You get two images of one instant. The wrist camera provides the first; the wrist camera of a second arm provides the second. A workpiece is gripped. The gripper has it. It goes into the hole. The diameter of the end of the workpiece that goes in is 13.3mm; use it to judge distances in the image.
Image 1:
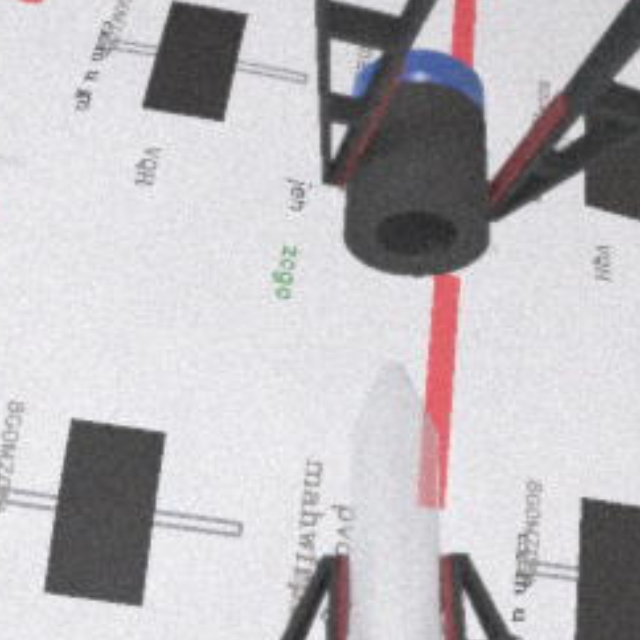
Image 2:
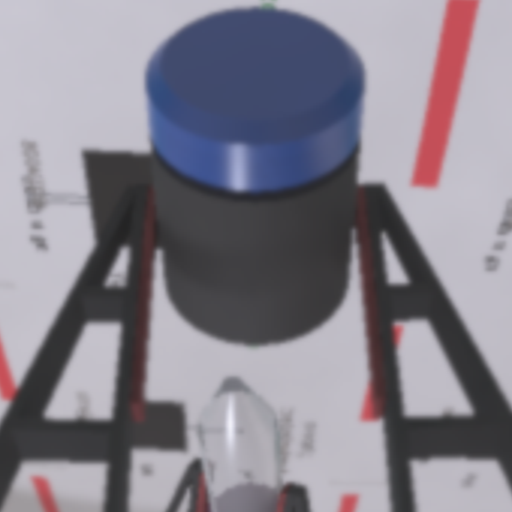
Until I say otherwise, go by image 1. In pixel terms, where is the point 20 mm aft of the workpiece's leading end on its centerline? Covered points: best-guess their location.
[394, 488]

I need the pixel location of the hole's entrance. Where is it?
[416, 238]

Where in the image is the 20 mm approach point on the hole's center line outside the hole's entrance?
[415, 340]

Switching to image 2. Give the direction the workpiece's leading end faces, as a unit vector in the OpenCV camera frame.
[-0.03, -0.75, -0.67]

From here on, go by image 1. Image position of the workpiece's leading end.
[392, 365]

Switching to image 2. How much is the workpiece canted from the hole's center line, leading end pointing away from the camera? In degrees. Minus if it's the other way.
-2

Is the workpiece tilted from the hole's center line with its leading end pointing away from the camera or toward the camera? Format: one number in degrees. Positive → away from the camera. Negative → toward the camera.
-2

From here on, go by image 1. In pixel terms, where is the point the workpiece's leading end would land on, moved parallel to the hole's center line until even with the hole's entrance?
[395, 232]

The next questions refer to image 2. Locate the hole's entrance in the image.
[256, 272]

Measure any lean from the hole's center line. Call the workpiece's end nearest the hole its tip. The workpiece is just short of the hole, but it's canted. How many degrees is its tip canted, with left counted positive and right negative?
+2°

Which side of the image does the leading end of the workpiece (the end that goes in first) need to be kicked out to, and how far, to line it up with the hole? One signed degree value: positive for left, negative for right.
-2°

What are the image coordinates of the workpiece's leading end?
[232, 384]

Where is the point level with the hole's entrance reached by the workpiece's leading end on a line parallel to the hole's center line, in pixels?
[228, 274]

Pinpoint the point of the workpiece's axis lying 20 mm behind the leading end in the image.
[240, 450]

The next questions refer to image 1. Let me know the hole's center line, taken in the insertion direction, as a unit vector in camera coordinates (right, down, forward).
[0.02, -0.95, 0.32]

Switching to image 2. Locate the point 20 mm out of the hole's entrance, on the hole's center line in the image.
[257, 362]

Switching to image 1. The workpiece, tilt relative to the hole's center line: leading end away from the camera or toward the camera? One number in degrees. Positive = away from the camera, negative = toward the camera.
-2
